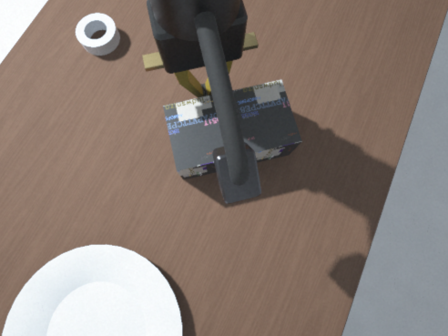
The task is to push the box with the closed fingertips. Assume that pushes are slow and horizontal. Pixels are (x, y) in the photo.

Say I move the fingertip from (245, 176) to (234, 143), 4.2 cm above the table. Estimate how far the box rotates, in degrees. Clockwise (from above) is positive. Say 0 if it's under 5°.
0
